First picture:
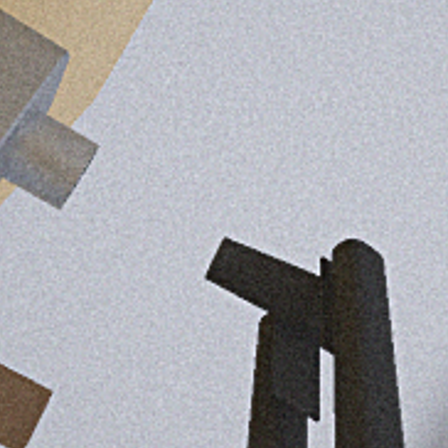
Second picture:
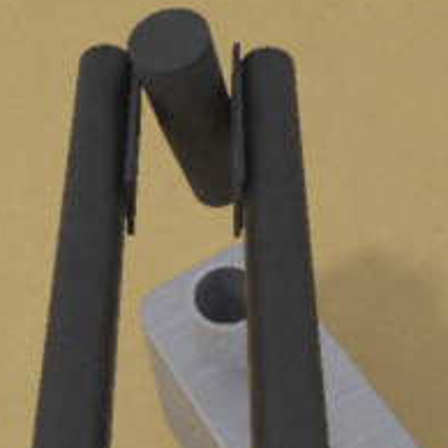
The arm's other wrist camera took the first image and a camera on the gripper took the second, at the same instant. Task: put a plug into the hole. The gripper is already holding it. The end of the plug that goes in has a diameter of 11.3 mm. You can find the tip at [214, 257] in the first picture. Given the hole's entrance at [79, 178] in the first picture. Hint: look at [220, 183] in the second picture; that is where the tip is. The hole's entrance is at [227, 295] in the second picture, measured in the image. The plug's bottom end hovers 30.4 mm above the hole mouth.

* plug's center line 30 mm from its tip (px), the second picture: [177, 63]
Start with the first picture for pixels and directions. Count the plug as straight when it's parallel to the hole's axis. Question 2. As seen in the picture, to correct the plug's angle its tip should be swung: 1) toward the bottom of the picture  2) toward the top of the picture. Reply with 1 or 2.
2
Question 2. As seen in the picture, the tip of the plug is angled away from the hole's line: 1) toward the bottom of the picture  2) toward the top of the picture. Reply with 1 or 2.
1
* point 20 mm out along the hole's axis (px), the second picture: [217, 230]
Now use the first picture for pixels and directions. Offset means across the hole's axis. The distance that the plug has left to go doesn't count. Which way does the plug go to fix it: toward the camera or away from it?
Toward the camera, 2.2 mm.
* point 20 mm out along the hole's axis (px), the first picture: [170, 231]
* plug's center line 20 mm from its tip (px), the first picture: [303, 299]
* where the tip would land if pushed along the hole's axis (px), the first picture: [79, 178]
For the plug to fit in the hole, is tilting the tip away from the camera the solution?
No
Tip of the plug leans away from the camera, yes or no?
Yes
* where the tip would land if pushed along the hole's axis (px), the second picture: [234, 286]
